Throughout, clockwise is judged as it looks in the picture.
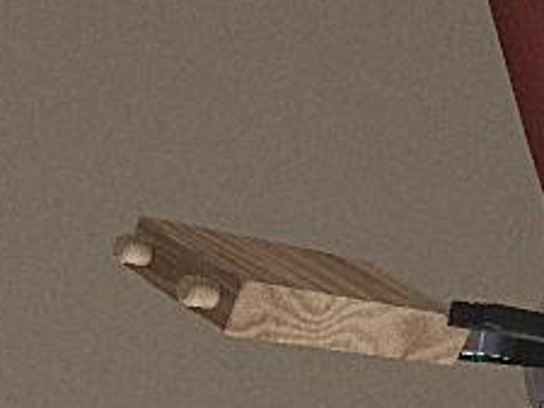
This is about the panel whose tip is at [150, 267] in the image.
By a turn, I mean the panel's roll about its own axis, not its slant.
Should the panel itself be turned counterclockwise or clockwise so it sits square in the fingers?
counterclockwise
